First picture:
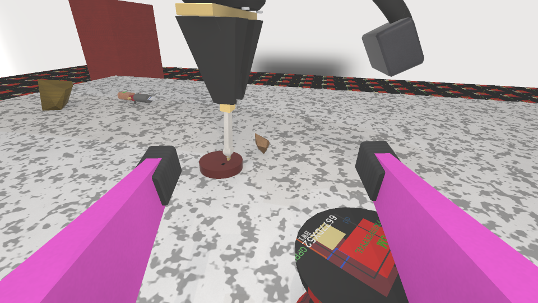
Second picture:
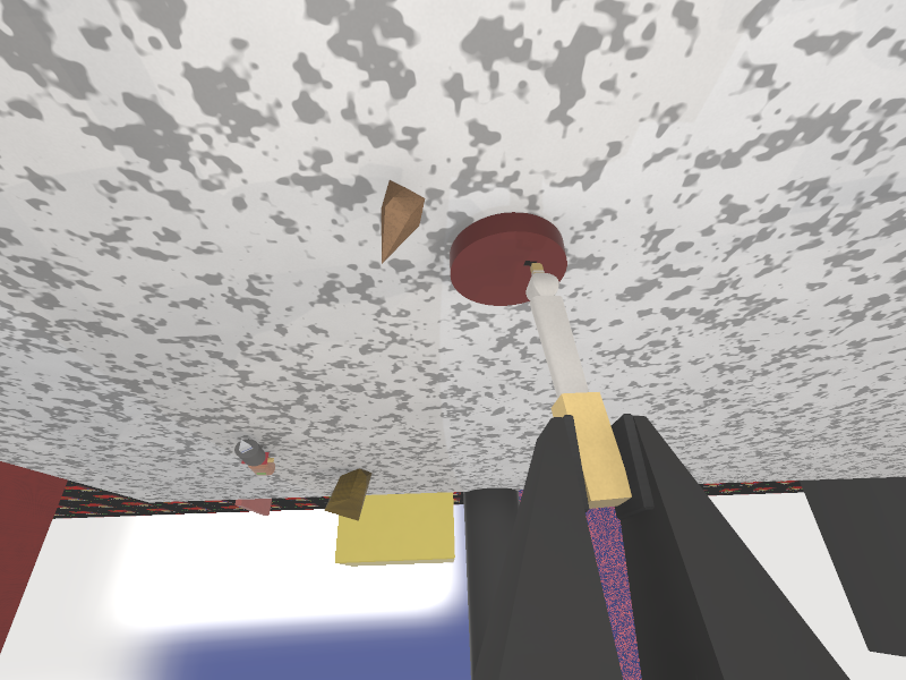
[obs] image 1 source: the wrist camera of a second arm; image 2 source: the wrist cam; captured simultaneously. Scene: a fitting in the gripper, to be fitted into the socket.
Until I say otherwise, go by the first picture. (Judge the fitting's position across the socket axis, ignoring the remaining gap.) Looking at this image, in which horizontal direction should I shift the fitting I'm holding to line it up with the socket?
To the left.
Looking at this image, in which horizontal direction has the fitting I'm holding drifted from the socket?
To the right.
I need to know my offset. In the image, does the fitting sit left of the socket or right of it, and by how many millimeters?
Right of it, 5.1 mm
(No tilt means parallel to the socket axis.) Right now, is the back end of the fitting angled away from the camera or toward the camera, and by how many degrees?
Toward the camera, 6 degrees
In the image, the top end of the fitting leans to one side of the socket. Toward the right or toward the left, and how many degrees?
Toward the right, 2°
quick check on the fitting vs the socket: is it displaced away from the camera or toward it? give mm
toward the camera, 2.3 mm
